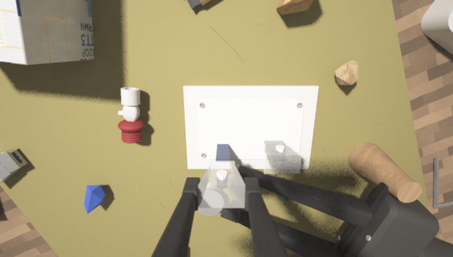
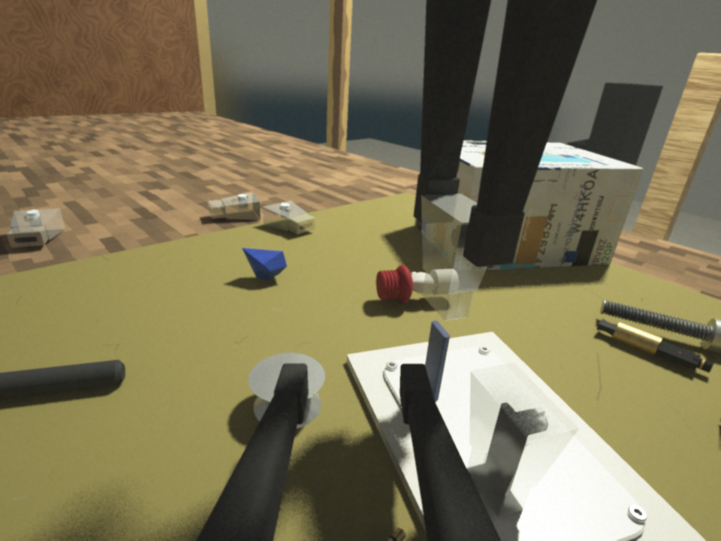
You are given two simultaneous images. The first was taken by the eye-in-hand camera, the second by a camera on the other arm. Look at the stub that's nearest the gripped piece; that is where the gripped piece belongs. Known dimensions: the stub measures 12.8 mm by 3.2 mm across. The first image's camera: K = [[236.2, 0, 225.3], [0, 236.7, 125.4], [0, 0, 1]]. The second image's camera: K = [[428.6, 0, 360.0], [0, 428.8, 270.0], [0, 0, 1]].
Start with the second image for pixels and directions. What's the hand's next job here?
It's lined up and straight, so guide it straight on.
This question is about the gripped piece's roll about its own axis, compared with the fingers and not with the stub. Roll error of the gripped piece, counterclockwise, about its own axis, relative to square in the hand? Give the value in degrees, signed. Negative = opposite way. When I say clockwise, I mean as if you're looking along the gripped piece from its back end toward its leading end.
0
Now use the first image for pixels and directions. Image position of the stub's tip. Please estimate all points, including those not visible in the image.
[222, 160]
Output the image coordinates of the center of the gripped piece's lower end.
[222, 166]
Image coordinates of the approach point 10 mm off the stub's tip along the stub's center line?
[222, 165]
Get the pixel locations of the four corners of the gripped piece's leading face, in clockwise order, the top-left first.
[210, 160], [234, 160], [234, 172], [210, 172]
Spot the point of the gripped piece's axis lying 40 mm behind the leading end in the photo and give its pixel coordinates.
[221, 194]
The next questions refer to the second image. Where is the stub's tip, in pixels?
[440, 328]
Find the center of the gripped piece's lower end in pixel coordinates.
[444, 305]
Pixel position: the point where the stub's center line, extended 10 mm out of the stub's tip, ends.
[444, 308]
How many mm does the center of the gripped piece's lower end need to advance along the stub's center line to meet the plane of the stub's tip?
11.4 mm
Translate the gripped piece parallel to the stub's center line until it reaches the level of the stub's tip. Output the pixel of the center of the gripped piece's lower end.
[440, 328]
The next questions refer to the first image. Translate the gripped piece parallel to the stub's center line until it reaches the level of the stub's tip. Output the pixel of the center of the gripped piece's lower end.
[222, 160]
